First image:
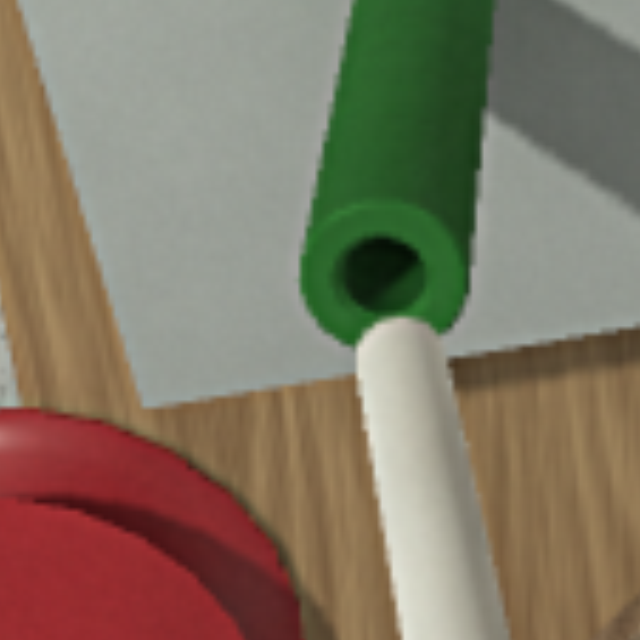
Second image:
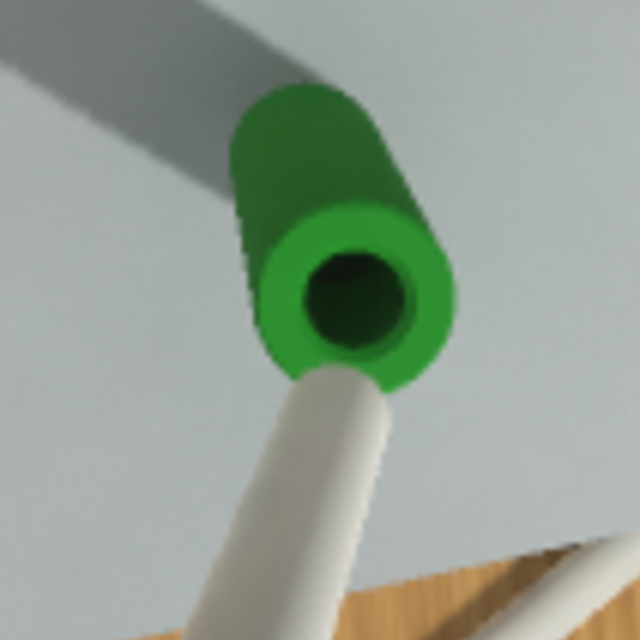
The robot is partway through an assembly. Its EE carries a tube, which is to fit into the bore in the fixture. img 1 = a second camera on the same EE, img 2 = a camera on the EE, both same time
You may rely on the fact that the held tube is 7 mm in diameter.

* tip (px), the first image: x=400, y=358
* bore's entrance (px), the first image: x=383, y=280
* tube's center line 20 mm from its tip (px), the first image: x=425, y=486
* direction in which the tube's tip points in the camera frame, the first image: [-0.10, -0.52, 0.85]
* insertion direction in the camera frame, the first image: [0.05, -0.53, 0.84]
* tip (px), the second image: x=334, y=418
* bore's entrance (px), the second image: x=354, y=302
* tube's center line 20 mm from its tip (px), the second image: x=303, y=508
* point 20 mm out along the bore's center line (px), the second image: x=376, y=365
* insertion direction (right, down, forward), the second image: [0.01, -0.16, 0.99]
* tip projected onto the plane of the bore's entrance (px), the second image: x=317, y=349
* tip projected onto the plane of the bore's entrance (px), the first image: x=415, y=244

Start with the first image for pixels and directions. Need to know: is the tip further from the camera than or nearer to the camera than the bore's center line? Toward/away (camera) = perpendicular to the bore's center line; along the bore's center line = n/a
nearer

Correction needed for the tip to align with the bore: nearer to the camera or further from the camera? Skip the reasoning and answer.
further

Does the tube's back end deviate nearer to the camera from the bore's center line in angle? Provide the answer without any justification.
yes

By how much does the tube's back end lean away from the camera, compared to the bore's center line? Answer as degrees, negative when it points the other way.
-2

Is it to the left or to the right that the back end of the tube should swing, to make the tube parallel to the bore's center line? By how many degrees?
left, 9°

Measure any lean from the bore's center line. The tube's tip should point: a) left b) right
b

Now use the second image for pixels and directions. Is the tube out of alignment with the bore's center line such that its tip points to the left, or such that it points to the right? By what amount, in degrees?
right, 9°
